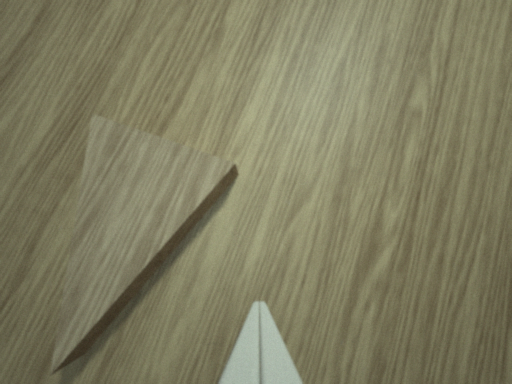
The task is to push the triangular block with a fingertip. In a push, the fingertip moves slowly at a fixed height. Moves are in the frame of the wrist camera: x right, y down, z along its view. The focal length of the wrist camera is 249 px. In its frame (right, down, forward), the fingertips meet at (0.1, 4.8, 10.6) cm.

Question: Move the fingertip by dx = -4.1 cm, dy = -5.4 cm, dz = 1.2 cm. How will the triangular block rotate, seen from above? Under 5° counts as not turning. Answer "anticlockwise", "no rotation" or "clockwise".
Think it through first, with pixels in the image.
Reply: The push goes from (259, 304) to (173, 179).
In the image, it goes mostly up.
The center of mass is at (139, 210). Projected to the push's height, it's at (134, 208).
The push's line passes right of the center of mass.
Pushing up, right of the center of mass, turns it counterclockwise.
Answer: anticlockwise

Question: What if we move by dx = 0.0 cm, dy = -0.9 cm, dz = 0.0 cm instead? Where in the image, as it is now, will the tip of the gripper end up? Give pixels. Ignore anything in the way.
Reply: (259, 284)
